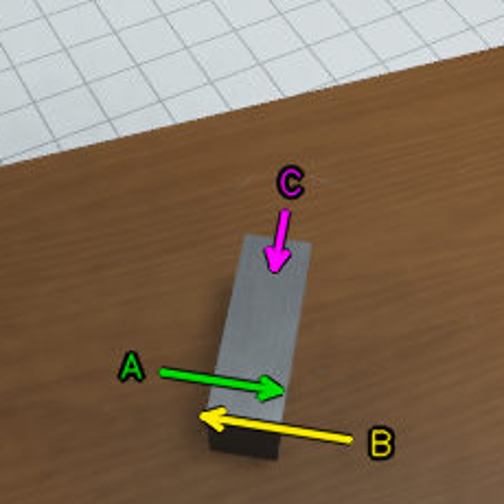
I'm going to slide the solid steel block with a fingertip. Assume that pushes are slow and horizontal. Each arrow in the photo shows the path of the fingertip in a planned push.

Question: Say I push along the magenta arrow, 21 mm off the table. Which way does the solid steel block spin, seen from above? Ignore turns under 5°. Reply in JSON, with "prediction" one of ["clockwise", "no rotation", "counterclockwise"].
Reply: {"prediction": "no rotation"}
